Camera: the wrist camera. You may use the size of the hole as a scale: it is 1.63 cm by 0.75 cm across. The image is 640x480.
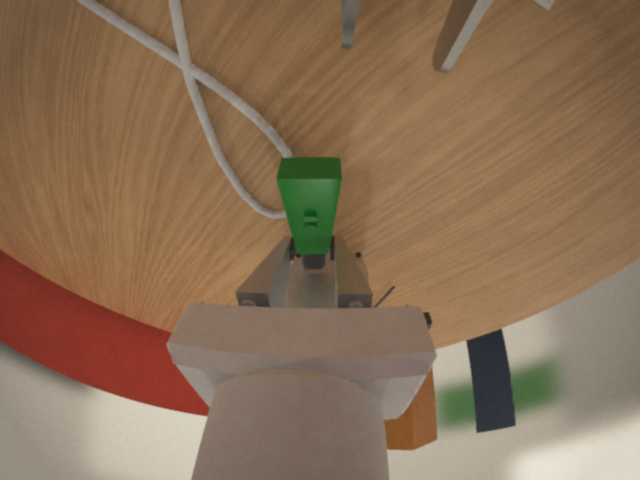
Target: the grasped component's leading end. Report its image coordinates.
(314, 266)

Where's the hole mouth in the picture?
(316, 268)

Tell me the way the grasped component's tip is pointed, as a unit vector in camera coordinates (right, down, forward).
[0.01, 0.62, 0.78]

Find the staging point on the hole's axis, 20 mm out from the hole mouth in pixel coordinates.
(314, 251)

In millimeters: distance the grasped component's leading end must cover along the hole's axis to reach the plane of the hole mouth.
4 mm

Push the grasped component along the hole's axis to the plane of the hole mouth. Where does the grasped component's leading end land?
(314, 270)

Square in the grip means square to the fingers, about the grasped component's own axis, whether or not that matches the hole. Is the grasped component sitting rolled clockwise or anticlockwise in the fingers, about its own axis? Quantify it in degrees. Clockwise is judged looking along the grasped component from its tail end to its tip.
0°

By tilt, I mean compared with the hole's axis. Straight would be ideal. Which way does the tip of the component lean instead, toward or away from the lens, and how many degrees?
Toward the lens, 2°

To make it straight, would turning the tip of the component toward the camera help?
No
